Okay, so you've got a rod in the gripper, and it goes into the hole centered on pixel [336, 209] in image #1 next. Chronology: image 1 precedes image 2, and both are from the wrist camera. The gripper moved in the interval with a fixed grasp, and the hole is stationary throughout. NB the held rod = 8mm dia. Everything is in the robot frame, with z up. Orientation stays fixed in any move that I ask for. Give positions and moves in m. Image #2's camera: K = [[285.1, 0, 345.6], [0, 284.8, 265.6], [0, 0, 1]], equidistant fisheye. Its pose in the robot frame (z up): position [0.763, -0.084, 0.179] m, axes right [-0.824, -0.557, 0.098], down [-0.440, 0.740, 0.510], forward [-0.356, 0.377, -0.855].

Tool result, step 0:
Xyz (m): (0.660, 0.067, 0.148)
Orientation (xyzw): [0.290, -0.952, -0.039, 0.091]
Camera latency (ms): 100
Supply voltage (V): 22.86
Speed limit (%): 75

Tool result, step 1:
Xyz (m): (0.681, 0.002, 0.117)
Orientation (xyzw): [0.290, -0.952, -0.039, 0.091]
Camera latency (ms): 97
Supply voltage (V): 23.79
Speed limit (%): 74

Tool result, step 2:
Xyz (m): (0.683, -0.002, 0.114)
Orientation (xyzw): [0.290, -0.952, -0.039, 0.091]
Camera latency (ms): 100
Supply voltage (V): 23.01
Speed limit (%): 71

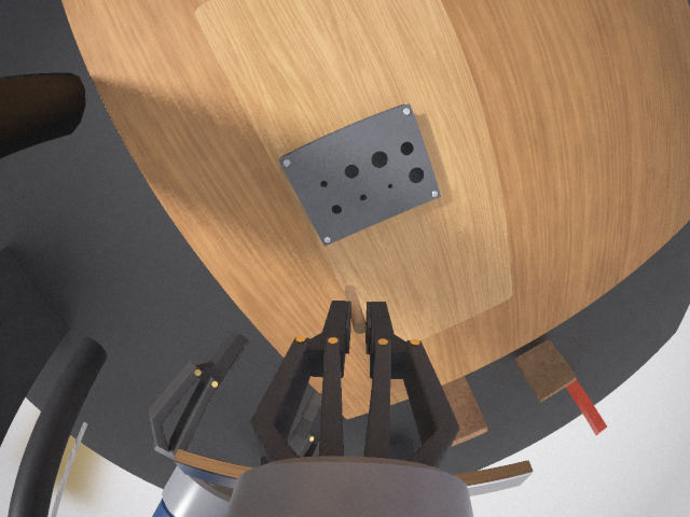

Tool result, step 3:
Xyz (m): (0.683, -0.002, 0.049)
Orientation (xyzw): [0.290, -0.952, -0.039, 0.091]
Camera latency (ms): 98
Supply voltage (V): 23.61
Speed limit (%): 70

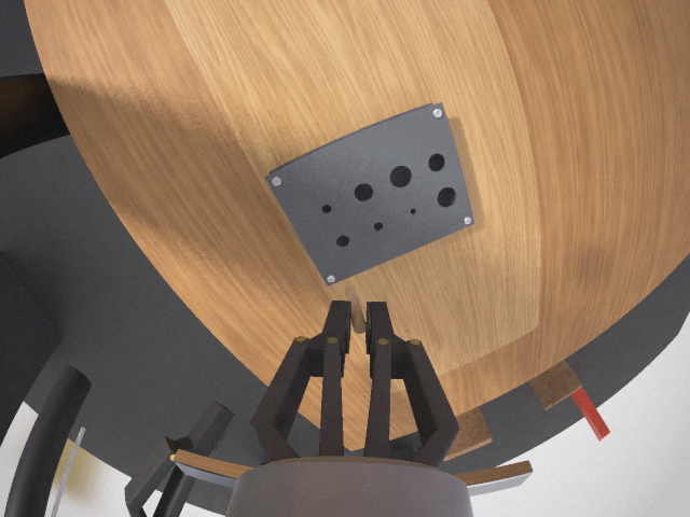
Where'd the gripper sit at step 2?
(0.683, -0.002, 0.114)

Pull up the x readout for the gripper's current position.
0.683 m
